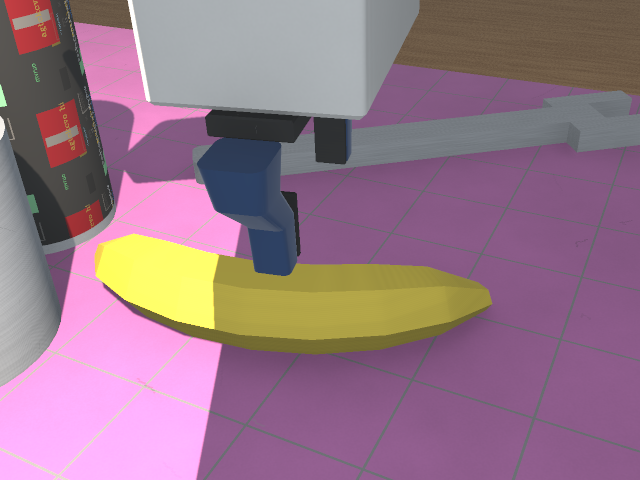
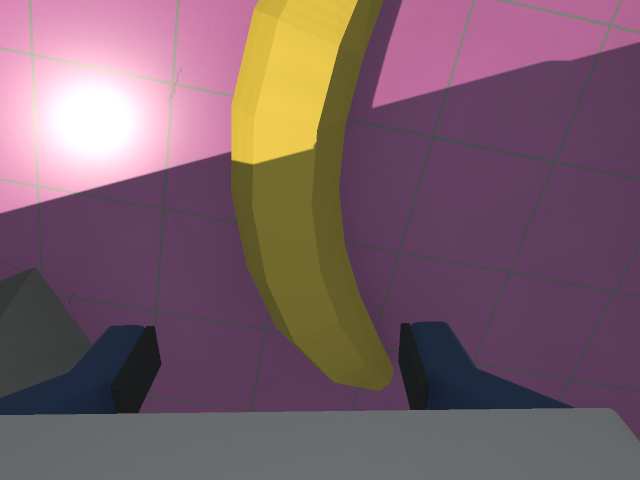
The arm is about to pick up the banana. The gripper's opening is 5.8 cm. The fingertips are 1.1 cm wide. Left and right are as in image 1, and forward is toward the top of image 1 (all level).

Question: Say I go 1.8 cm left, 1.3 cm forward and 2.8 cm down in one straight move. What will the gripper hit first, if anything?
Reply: Nothing
